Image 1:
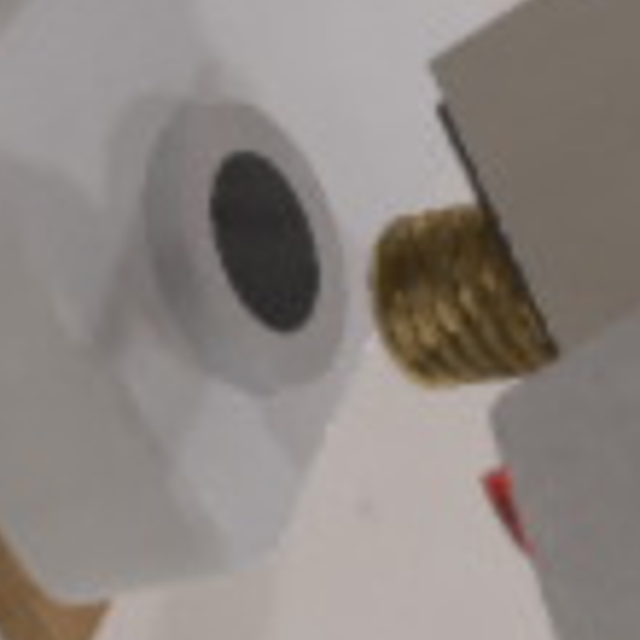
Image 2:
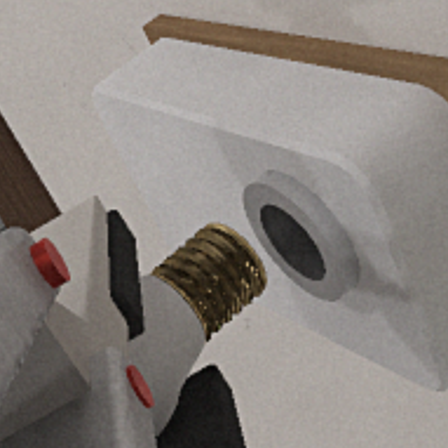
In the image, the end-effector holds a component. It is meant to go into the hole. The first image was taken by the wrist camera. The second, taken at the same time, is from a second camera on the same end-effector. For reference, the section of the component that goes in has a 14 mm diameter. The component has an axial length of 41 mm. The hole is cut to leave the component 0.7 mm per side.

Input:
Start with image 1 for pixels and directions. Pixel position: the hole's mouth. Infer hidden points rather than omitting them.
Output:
(266, 240)
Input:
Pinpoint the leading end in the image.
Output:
(415, 302)
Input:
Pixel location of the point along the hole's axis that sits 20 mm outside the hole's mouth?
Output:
(480, 178)
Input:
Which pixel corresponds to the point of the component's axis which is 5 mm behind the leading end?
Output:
(469, 293)
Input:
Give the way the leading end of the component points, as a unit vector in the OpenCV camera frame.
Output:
[-0.70, 0.27, 0.66]
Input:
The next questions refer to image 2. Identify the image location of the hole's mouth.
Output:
(292, 243)
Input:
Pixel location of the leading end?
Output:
(236, 256)
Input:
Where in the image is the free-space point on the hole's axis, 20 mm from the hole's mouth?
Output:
(200, 317)
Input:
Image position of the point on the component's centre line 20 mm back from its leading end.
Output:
(143, 337)
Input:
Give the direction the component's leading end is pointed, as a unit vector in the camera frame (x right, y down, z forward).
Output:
[0.72, -0.61, 0.34]
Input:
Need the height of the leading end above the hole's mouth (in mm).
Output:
11.2 mm
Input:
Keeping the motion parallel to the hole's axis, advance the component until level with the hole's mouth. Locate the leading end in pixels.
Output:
(289, 213)
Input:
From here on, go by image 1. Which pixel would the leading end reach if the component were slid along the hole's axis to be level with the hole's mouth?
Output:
(296, 333)
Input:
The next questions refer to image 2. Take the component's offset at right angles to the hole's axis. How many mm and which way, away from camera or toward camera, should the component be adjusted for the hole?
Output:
6.7 mm away from the camera.
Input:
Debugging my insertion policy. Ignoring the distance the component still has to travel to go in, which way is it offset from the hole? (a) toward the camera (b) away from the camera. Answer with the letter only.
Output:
a
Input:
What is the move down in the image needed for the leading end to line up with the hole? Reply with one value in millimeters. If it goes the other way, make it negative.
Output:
3.9
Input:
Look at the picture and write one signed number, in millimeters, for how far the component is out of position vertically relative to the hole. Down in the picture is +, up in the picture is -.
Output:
-3.9 mm
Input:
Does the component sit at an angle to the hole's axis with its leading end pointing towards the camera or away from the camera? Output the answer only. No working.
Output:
away
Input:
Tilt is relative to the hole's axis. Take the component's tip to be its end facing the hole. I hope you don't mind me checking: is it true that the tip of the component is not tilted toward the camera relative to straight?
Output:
Yes
